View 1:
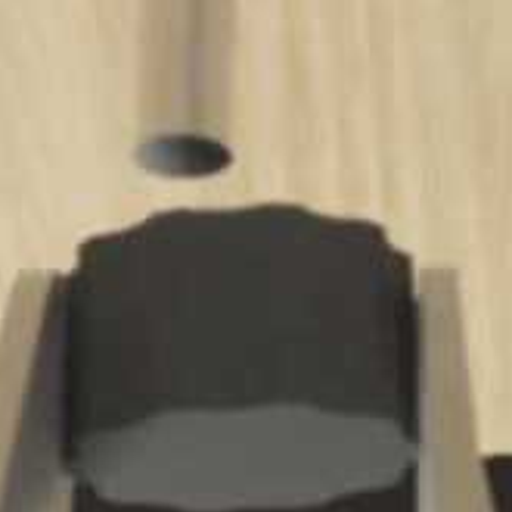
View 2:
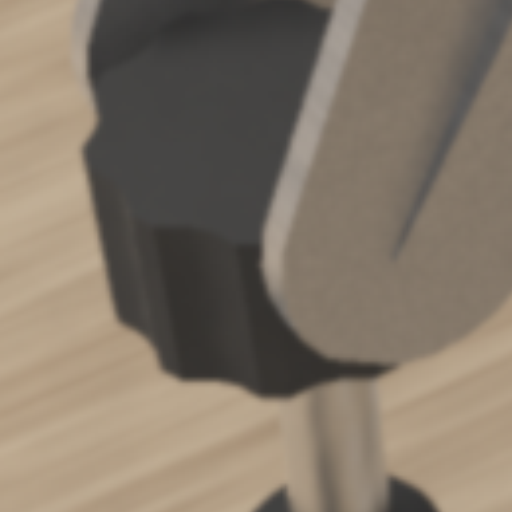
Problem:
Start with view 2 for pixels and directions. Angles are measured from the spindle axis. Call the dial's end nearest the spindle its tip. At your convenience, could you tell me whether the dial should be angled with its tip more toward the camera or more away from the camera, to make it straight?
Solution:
Toward
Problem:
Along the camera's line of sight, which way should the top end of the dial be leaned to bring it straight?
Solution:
Away from the camera
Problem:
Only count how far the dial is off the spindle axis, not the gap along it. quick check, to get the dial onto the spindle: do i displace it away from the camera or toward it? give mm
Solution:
away from the camera, 5.2 mm
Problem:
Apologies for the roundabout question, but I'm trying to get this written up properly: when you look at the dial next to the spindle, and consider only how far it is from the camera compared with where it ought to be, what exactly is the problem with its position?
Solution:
It's too close to the camera
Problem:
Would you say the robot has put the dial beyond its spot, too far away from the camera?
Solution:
No
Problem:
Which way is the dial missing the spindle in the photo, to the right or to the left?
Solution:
It's missing it to the left.
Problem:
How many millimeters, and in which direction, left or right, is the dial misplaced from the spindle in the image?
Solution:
1.6 mm, left
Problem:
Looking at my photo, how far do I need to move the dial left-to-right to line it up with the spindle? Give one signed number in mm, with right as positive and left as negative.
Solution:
+1.6 mm
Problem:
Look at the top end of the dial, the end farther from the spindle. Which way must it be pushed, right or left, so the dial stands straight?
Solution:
Right
